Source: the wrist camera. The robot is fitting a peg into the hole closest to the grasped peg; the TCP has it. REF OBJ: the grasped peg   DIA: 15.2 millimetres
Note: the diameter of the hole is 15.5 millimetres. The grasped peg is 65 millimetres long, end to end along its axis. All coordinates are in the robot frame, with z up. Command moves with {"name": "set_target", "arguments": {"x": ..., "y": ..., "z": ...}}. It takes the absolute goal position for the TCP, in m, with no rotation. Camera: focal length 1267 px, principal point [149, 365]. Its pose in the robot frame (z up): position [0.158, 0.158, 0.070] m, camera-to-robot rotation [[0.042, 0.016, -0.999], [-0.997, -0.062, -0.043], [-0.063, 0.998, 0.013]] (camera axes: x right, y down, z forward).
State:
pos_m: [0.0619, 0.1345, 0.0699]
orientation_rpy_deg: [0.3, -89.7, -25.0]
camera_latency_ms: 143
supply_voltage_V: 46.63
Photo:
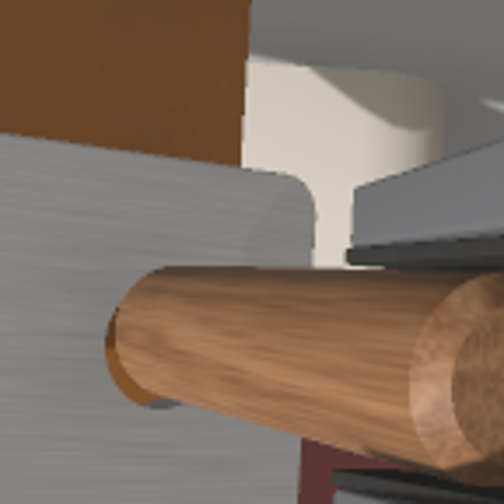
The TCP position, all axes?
[0.0619, 0.1345, 0.0699]
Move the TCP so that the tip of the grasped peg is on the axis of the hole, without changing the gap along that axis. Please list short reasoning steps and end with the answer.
Now at [0.0619, 0.1345, 0.0699]
Move by [-0.0014, -0.0029, 0.0019]
x: 0.0619 - 0.0014 = 0.0605
y: 0.1345 - 0.0029 = 0.1316
z: 0.0699 + 0.0019 = 0.0718
So: {"name": "set_target", "arguments": {"x": 0.0605, "y": 0.1316, "z": 0.0718}}
